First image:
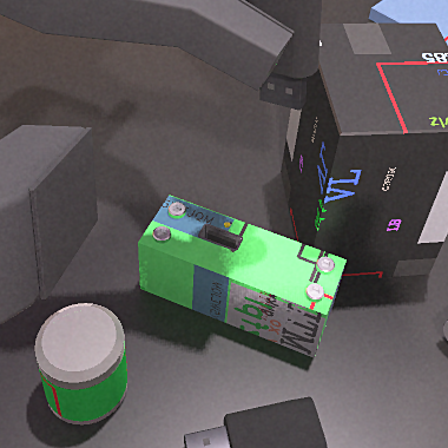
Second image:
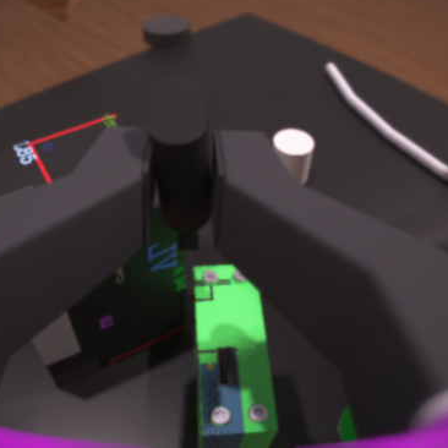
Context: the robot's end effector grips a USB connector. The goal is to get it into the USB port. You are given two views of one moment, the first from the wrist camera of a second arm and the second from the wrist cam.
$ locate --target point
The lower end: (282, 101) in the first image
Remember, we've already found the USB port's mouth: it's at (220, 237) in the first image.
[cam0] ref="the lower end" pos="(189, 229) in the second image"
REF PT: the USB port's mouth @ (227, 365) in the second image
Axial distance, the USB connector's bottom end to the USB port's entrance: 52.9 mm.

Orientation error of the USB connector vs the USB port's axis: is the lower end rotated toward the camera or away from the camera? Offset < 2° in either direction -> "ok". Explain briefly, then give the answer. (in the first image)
If it were straight, the USB connector would be seen about 49° from end-on
It's seen about 54° from end-on
Its top leans 54 - 49 = 5° away from the camera, so its lower end points toward the camera
Answer: Toward
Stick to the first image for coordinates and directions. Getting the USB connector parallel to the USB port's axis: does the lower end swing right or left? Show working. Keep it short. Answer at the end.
Lower end at (282, 101)
20 mm back along its center line: (284, 38)
If it were straight, that would be at (291, 43)
The difference has a component of 8.0 px left
At about 3.91 px/mm, that's 8.0 / 3.91 = 2.0 mm
Its top leans asin(2.0 / 20) = 6° that way, so its lower end points right
Answer: Left
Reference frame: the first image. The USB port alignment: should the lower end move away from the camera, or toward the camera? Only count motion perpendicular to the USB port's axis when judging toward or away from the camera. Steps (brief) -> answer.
The first image: lower end at (282, 101), USB port at (220, 237)
The second image: lower end at (189, 229), USB port at (227, 365)
Let g be the gap along the axis, d the offset away from the first image's camera, and s the offset to the right in the first image
s ≈ 13.4 mm
In the first image it looks 37.8 mm out along the axis: 0.6 g + 0.8 d - 0.04 s = 37.8
In the second image it looks 29.9 mm out along the axis: 0.43 g - 0.45 d + 0.78 s = 29.9
Solving: g = 53.4 mm, d = 7.8 mm
Answer: Toward
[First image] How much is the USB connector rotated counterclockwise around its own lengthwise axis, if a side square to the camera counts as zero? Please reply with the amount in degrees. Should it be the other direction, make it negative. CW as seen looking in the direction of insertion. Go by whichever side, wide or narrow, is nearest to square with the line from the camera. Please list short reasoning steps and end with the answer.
Across its lower end, its midline runs from (262, 96) to (303, 106)
Square to the camera, that would run from (261, 101) to (304, 101)
So it's rolled about 22° clockwise
Answer: -22
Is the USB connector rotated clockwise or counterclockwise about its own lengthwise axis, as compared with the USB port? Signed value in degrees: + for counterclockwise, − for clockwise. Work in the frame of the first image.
-3
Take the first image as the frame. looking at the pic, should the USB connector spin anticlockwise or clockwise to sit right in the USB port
anticlockwise
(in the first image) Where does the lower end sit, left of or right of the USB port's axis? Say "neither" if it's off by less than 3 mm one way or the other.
Right
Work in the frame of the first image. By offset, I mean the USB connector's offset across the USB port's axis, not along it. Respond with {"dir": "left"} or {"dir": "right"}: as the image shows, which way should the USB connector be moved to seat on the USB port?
{"dir": "left"}
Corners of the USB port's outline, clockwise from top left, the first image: (205, 224), (241, 238), (235, 249), (199, 236)
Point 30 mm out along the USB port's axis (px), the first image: (226, 173)
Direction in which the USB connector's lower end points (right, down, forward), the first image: [0.00, 0.79, 0.61]
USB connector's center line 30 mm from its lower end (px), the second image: (181, 137)
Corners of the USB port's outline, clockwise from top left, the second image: (218, 348), (234, 348), (237, 383), (221, 384)
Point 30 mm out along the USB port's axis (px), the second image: (236, 316)
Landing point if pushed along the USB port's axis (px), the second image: (188, 338)
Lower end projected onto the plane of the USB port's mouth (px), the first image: (264, 222)
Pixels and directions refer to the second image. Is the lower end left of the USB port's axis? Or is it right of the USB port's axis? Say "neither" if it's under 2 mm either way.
Left
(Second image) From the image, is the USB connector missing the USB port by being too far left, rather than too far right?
Yes
